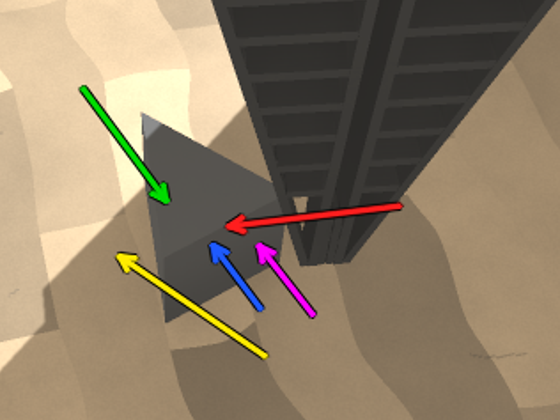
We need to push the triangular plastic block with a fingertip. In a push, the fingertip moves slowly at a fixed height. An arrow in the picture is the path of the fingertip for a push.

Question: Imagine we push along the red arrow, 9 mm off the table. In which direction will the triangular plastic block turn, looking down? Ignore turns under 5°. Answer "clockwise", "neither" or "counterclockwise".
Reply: clockwise
